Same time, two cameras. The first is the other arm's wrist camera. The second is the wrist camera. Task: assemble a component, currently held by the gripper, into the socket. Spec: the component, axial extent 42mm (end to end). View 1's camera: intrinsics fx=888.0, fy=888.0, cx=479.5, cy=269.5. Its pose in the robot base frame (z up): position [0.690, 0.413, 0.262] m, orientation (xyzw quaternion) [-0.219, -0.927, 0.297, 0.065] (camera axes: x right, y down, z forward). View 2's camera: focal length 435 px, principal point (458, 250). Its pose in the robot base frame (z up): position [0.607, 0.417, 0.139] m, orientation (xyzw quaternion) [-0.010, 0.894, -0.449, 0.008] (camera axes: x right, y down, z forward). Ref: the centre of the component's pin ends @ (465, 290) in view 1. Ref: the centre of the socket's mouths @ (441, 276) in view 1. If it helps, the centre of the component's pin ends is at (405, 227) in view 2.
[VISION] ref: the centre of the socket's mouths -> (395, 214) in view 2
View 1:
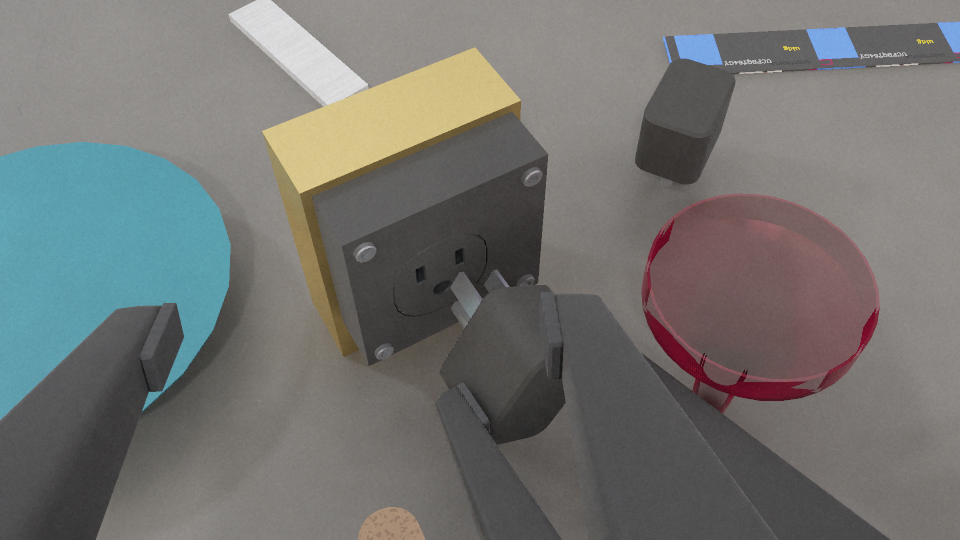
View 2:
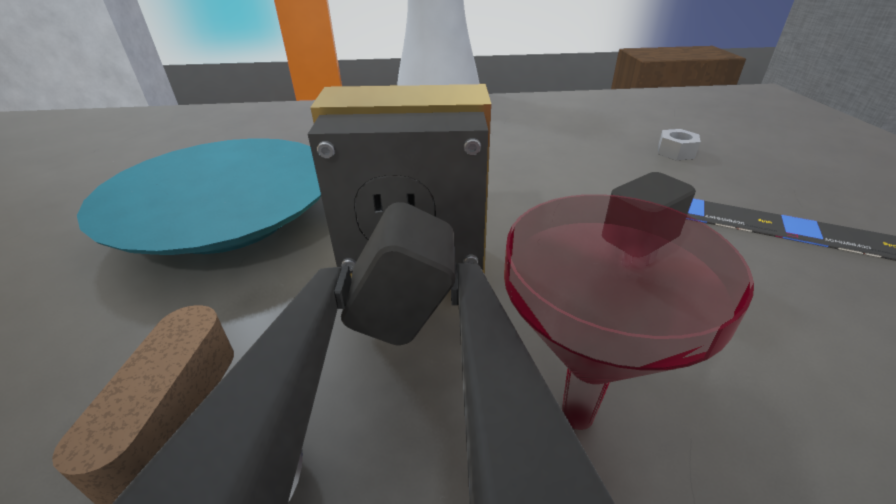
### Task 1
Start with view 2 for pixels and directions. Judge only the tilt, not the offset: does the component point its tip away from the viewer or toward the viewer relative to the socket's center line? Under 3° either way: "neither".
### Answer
neither
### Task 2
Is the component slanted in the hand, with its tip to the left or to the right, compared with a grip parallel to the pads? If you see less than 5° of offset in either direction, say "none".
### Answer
none
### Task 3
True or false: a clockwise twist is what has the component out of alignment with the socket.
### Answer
True
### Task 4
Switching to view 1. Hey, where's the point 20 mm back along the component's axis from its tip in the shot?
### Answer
(500, 341)
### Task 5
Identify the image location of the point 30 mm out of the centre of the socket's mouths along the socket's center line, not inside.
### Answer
(493, 353)
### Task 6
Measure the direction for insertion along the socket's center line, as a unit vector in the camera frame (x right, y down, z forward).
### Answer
[-0.50, -0.70, 0.50]
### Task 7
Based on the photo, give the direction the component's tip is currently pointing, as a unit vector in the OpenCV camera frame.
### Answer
[-0.49, -0.70, 0.52]
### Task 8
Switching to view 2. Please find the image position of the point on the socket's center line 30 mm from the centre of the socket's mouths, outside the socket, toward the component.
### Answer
(388, 262)
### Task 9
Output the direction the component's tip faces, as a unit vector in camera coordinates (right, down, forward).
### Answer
[-0.03, -0.58, 0.81]
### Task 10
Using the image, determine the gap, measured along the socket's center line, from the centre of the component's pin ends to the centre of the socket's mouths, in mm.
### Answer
7.0 mm
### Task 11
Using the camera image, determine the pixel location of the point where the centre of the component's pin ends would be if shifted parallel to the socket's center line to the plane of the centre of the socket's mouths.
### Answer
(406, 217)
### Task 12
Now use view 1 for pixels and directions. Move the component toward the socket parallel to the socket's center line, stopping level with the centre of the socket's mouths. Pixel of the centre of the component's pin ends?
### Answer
(454, 273)
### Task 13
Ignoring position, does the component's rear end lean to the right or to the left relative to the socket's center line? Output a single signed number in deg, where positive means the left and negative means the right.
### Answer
0
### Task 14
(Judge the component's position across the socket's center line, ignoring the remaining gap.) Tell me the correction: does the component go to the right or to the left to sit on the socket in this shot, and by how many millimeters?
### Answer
To the left, 3.6 millimeters
